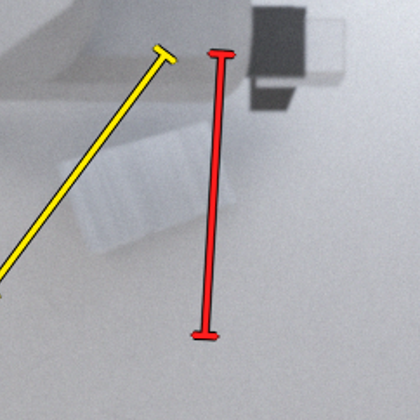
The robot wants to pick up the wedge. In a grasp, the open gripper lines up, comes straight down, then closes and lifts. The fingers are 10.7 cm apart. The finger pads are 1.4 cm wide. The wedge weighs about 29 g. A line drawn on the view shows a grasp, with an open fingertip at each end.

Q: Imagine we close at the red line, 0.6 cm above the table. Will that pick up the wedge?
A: No.
